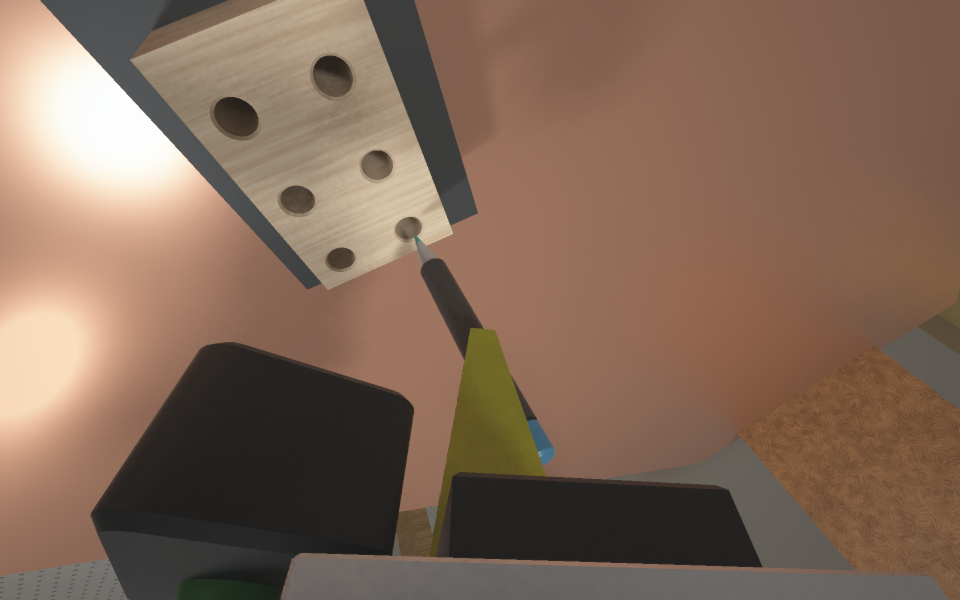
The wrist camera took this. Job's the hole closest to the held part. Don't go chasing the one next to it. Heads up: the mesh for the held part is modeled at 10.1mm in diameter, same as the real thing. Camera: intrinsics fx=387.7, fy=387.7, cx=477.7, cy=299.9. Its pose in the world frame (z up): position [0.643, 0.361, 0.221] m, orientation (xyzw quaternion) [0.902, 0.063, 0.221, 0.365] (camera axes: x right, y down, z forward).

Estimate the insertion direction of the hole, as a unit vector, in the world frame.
[0.00, 0.00, -1.00]
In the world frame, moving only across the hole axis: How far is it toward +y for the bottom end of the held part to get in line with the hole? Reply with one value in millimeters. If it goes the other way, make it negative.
-3.2
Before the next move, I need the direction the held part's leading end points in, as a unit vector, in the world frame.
[-0.06, -0.02, -1.00]
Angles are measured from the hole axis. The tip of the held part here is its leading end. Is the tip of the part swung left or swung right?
It's swung left.
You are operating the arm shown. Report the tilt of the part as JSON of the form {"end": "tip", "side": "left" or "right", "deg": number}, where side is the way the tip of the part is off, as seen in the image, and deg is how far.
{"end": "tip", "side": "left", "deg": 3.5}
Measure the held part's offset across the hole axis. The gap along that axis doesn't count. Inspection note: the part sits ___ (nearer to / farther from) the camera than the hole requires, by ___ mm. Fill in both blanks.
Nearer to, 3.0 mm
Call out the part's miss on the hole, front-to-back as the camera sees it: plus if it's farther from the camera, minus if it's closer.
-3.0 mm
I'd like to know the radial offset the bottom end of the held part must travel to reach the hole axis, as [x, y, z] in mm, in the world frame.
[0.4, -3.2, 0.0]
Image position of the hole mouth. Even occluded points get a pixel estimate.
[409, 229]
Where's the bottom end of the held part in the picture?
[415, 236]
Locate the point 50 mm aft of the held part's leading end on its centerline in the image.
[462, 322]
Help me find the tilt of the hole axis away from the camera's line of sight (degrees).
37.1°
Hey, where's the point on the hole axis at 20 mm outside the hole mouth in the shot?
[421, 258]
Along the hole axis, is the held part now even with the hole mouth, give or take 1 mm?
no
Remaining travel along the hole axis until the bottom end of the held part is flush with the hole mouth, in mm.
9.7 mm
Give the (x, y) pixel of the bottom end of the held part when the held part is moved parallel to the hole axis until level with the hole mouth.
[409, 223]
